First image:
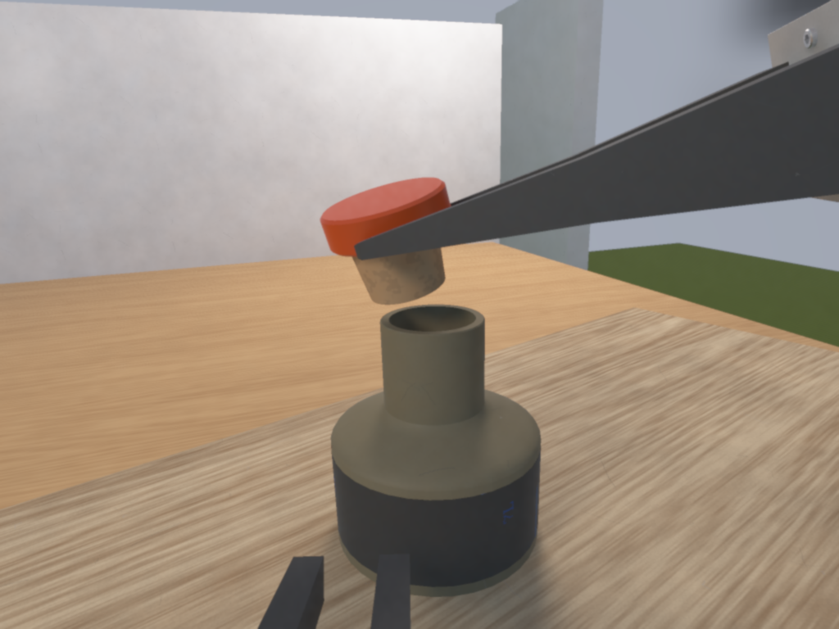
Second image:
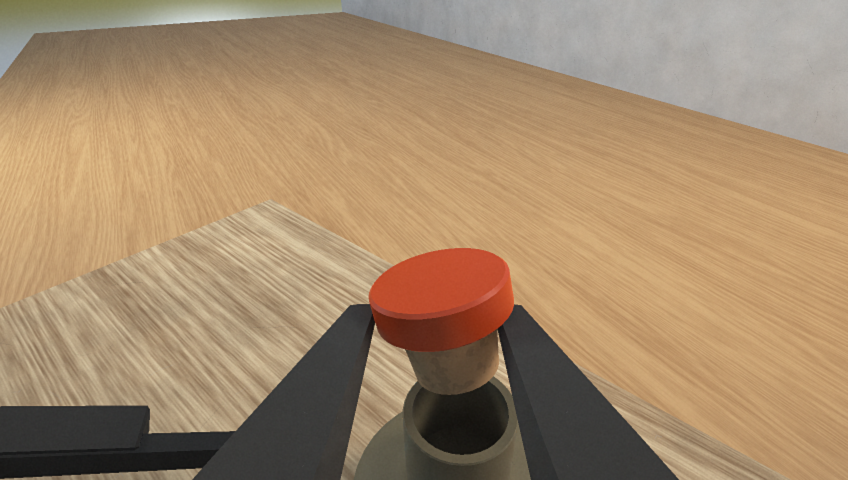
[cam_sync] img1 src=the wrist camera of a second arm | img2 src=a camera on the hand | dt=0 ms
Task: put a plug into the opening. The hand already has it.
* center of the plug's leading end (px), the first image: (407, 286)
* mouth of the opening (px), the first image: (432, 317)
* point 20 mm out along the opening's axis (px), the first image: (430, 260)
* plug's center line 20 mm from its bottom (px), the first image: (391, 231)
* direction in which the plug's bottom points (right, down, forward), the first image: [0.26, 0.87, 0.41]
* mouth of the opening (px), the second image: (460, 409)
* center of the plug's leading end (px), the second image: (457, 365)
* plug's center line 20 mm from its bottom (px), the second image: (444, 310)
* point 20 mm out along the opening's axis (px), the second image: (462, 365)
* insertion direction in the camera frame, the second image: [0.00, 0.84, 0.54]
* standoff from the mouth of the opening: 11.1 mm
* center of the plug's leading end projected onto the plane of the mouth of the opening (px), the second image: (456, 388)
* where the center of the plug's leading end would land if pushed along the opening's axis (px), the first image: (409, 317)
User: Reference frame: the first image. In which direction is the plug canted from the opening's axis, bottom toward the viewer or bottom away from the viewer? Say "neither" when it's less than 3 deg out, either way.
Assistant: away
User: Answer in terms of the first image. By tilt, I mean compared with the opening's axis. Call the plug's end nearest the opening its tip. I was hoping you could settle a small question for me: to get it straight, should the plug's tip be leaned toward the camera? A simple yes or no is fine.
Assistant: Yes
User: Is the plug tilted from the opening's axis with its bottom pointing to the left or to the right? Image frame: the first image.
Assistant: right
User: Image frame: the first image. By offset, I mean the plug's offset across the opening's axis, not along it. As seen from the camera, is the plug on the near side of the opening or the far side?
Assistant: far
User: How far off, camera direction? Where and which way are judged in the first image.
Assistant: 0.9 mm too far from the camera.
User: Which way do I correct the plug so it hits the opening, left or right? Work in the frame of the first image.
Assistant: right
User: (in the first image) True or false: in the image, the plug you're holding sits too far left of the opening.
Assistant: True
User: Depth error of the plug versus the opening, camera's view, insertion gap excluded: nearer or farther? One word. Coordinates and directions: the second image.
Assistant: farther
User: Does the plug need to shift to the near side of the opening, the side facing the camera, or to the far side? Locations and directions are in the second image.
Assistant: near
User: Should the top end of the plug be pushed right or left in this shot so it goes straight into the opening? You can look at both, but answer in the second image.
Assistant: Right.
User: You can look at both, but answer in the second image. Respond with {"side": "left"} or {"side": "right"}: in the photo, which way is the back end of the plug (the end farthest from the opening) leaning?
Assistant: {"side": "left"}
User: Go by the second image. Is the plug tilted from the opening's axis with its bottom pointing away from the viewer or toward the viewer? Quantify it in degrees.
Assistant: 10 deg toward
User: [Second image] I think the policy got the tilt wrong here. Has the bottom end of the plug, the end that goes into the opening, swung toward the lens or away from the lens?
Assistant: toward
